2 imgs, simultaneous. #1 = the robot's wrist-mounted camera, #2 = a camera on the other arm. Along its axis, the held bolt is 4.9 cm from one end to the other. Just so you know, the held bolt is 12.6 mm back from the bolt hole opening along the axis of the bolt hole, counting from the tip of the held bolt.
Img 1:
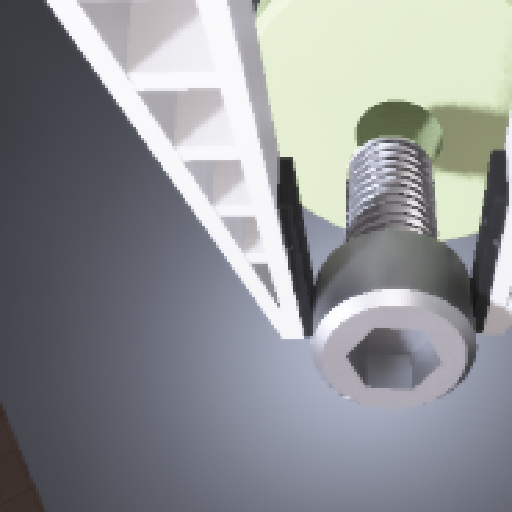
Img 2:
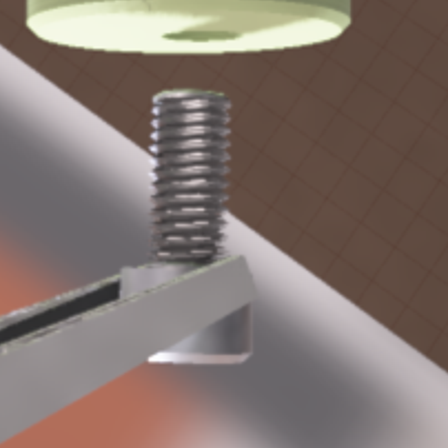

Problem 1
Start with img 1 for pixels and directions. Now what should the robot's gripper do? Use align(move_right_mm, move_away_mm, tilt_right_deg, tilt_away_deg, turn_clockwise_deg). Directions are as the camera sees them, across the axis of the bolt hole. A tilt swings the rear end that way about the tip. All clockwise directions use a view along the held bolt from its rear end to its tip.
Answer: align(0.5, 2.2, -7, 7, 0)
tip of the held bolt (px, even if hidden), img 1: (389, 171)
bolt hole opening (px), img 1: (399, 138)
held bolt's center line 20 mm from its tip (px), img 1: (391, 240)
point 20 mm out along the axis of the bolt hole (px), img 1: (385, 209)
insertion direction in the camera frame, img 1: [0.15, -0.81, 0.56]
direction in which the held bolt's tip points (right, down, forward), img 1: [0.01, -0.76, 0.65]
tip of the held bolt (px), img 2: (191, 98)
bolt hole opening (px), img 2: (202, 36)
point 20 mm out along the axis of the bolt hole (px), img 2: (202, 135)
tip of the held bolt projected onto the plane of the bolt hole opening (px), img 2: (191, 35)
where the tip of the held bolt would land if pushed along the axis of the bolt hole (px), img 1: (398, 128)

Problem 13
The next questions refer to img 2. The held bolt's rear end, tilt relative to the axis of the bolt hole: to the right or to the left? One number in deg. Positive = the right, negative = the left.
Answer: -2

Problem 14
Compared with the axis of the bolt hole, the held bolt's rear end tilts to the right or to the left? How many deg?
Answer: 2° left
